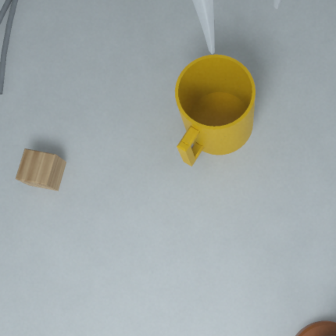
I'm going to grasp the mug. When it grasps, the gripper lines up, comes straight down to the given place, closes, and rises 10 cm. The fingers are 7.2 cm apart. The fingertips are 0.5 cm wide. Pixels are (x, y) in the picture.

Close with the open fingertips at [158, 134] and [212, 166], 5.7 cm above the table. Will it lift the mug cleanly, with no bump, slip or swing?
Yes.
